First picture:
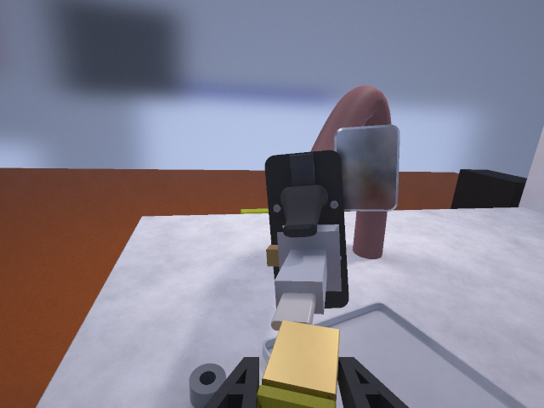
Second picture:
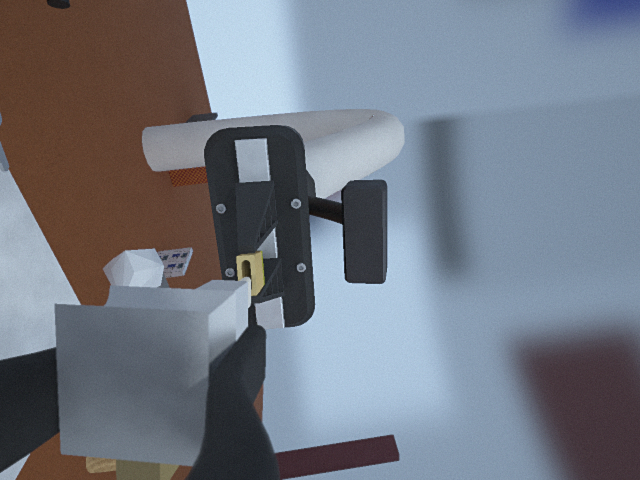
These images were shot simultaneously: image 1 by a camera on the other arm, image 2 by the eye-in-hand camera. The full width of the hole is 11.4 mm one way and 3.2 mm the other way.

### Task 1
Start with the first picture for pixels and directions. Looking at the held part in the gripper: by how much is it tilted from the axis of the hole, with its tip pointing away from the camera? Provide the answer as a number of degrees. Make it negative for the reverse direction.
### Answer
-7

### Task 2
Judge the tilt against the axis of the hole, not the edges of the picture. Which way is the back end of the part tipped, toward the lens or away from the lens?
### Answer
Away from the lens

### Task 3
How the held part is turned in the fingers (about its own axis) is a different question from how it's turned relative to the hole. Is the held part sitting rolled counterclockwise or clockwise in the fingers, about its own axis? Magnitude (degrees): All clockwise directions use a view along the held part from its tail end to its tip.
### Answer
1° counterclockwise

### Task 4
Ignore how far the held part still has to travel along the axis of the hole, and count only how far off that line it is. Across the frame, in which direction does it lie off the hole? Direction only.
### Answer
left

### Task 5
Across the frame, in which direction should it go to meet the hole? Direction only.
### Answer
right

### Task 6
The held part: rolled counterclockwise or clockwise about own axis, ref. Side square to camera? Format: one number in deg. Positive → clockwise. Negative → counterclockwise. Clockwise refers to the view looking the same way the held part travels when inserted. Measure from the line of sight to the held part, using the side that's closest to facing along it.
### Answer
18

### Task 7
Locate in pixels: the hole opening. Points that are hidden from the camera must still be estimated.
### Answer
(310, 335)

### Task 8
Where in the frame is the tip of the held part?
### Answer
(290, 326)

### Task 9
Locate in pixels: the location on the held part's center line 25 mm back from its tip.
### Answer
(301, 288)

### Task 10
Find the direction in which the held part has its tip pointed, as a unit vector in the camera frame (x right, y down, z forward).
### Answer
[-0.21, 0.13, -0.97]

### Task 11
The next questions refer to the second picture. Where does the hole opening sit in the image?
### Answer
(246, 275)

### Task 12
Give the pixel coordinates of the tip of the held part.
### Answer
(247, 291)

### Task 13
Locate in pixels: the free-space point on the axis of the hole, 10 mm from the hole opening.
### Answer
(241, 280)

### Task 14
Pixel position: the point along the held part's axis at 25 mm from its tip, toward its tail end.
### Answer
(221, 312)

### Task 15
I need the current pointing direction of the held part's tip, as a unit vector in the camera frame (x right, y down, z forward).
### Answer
[0.09, -0.09, 0.99]

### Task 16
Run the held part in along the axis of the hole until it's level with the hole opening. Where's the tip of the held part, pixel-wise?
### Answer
(248, 290)

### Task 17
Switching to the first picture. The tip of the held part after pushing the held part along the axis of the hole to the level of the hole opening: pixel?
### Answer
(289, 331)
